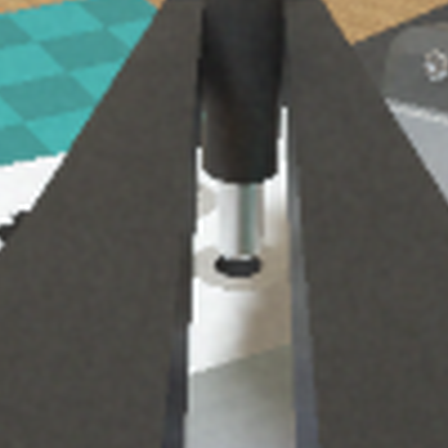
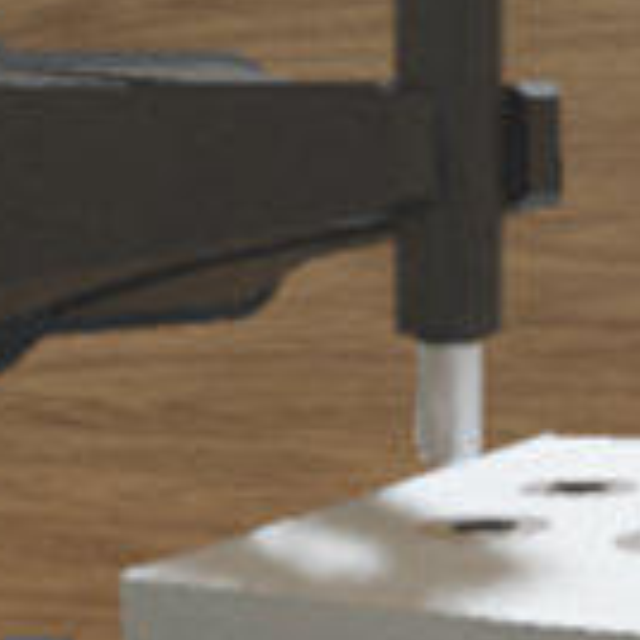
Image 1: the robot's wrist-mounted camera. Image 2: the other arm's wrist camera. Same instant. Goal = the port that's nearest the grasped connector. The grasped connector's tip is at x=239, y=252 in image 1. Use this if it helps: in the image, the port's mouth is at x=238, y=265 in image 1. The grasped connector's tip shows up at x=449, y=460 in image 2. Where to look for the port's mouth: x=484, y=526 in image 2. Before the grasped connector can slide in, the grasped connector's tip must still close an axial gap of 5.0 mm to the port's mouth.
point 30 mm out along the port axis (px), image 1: x=239, y=45
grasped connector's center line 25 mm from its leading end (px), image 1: x=243, y=56
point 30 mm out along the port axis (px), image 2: x=470, y=159
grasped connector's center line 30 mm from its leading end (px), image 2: x=448, y=101
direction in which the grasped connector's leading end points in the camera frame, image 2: [0.00, 0.98, 0.21]
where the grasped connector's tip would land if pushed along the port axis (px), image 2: x=451, y=518
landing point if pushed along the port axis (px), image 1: x=239, y=286

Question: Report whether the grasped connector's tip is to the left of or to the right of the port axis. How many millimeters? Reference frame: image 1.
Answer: right, 0.1 mm

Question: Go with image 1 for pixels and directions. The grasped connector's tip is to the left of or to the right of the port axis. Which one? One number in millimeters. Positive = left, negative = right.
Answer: -0.1

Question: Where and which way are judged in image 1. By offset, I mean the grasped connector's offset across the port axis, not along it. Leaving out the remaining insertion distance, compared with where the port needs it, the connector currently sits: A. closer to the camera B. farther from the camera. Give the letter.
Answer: A
